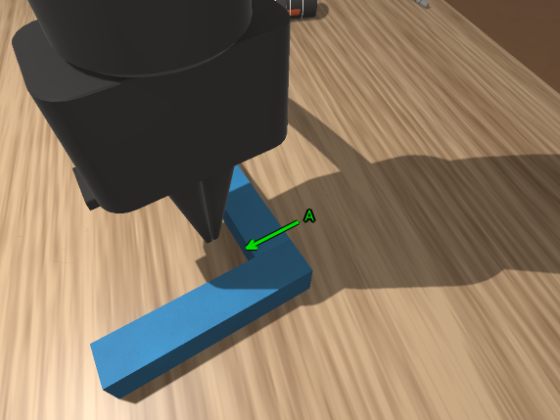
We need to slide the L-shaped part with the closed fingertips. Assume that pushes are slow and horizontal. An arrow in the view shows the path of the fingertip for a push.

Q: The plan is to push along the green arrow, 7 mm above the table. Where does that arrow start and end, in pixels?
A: From (297, 222) to (247, 247)

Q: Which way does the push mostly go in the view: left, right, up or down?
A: left

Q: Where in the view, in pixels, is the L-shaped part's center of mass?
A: (223, 255)

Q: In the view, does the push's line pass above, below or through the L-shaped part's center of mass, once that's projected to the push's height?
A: Through it

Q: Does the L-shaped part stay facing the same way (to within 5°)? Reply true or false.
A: true
